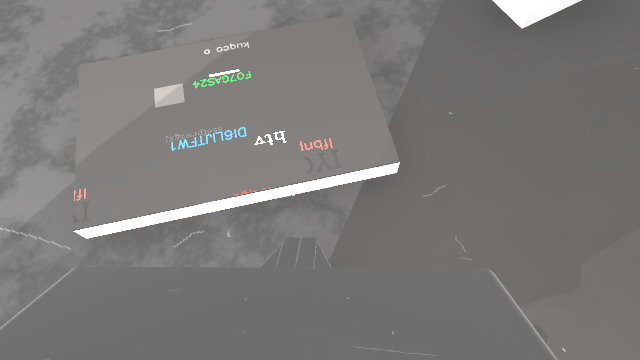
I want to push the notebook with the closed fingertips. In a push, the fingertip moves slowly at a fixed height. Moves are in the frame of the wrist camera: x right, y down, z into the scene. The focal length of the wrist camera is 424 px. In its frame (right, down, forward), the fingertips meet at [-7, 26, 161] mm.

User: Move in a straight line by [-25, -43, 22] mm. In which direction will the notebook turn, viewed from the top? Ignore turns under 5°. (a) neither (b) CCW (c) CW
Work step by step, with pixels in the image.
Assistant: The push goes from [300, 249] to [245, 142].
In the image, it goes mostly up.
The center of mass is at [230, 116].
The push's line passes through the center of mass.
Pushing up, through the center of mass, slides it with almost no turn.
Answer: a
